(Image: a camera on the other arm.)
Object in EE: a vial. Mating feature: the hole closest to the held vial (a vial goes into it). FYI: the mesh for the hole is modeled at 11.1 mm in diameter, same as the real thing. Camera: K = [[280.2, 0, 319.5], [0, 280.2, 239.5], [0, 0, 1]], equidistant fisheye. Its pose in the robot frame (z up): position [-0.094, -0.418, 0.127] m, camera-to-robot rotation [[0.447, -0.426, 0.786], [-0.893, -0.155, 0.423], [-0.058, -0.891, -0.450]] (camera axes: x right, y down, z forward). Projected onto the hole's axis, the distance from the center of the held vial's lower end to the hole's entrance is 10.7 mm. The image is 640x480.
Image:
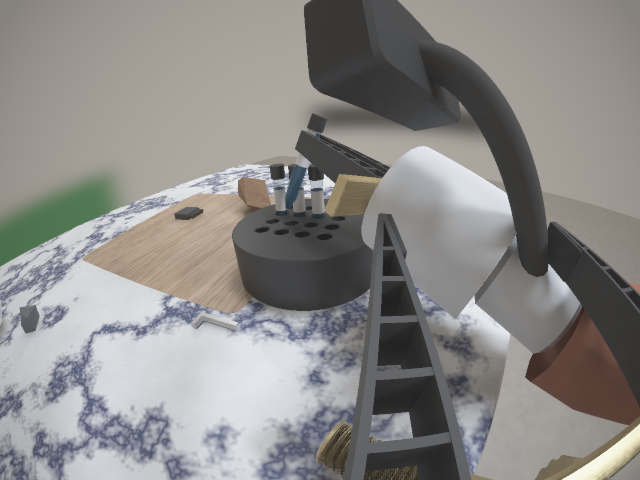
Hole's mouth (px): [291, 222]
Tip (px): [286, 208]
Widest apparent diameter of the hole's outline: 14 px
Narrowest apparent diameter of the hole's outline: 5 px
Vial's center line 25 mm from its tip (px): [296, 180]
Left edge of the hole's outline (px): [284, 223]
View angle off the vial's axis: 66 degrees
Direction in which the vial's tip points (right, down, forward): [-0.34, 0.81, 0.47]
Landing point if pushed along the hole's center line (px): [288, 221]
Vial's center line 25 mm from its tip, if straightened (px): [283, 178]
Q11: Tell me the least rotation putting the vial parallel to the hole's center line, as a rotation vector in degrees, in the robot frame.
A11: [-22, -8, 0]
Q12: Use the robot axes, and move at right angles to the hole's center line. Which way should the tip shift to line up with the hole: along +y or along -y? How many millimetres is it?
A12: 4.0 mm -y
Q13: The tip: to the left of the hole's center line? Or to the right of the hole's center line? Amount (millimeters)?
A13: 2.3 mm left
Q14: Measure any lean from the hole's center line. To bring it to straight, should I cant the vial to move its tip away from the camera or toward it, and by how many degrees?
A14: Tip toward the camera, 7°
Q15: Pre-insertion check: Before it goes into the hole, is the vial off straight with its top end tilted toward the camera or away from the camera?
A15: Its top end is tilted 7° toward the camera.
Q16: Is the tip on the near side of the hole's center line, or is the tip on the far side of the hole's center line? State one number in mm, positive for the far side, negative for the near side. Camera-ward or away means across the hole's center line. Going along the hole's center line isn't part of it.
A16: 3.6
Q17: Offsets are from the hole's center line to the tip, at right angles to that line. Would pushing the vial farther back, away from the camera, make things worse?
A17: Yes
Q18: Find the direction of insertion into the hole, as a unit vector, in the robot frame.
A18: [0.00, 0.00, -1.00]
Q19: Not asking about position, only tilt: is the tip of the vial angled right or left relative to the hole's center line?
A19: Left
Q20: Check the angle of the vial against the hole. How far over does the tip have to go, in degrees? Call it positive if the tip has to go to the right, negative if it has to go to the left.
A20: +23°
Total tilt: 24 degrees
